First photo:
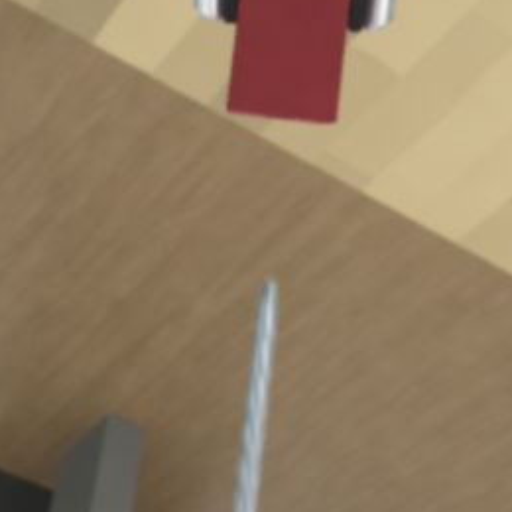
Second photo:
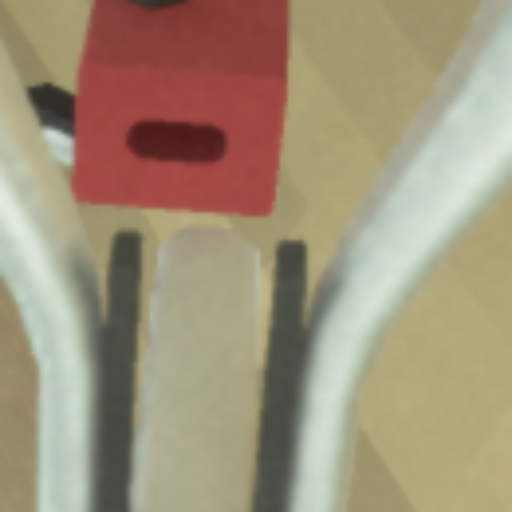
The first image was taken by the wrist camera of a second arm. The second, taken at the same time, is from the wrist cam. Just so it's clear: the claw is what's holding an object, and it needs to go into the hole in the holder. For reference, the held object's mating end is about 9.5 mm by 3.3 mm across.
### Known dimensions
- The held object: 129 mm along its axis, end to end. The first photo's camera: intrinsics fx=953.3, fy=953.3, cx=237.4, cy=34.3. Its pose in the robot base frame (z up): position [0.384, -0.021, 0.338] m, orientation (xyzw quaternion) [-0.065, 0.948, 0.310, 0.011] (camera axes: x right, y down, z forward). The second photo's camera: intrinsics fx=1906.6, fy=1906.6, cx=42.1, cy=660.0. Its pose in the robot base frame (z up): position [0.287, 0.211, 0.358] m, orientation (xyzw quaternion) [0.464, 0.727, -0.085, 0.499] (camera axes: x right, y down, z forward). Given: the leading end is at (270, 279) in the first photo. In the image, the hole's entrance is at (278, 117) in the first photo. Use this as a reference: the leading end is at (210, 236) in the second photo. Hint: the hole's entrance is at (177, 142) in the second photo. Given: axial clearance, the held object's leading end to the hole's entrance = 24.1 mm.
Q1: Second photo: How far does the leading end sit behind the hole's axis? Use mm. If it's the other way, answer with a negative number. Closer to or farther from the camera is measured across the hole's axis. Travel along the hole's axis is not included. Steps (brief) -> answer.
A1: The second photo: leading end at (210, 236), hole at (177, 142)
The first photo: leading end at (270, 279), hole at (278, 117)
Let g be the gap along the axis, d the offset away from the second photo's camera, and s the offset to the right in the second photo
s ≈ 4.1 mm
In the second photo it looks 8.2 mm out along the axis: 0.41 g + 0.91 d - 0.02 s = 8.2
In the first photo it looks 24.2 mm out along the axis: 1.0 g + 0.02 s = 24.2
Solving: g = 24.1 mm, d = -1.8 mm
So: -1.8
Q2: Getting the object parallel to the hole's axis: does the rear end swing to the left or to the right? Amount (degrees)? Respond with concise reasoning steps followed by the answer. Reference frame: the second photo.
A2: Leading end at (210, 236)
30 mm back along its center line: (197, 405)
If it were straight, that would be at (197, 405)
The difference has a component of 0.0 px to the right
At about 12.21 px/mm, that's 0.0 / 12.21 = 0.0 mm
Its rear end leans asin(0.0 / 30) = 0° that way
So: 0°
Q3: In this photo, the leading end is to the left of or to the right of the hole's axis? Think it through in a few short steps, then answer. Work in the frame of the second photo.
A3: Leading end at (210, 236), hole at (177, 142)
Gap along the axis ≈ 24.1 mm
Pushed straight in, it lands at (218, 129)
Its miss has a component of 39.6 px to the right
Scale that way ≈ 9.61 px/mm
Offset = 39.6 / 9.61 = 4.1 mm
So: right
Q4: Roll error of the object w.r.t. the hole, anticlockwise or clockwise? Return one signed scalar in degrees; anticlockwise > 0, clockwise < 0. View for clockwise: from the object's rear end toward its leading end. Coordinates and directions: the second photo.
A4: 1
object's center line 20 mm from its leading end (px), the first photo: (254, 416)
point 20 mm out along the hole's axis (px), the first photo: (262, 253)
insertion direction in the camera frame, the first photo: [0.12, -0.99, 0.10]
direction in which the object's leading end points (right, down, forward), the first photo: [0.12, -0.99, 0.10]
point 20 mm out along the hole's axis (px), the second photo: (167, 229)
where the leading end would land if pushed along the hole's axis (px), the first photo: (288, 119)
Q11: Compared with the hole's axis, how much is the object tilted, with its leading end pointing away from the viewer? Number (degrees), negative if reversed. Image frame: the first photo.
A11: 0
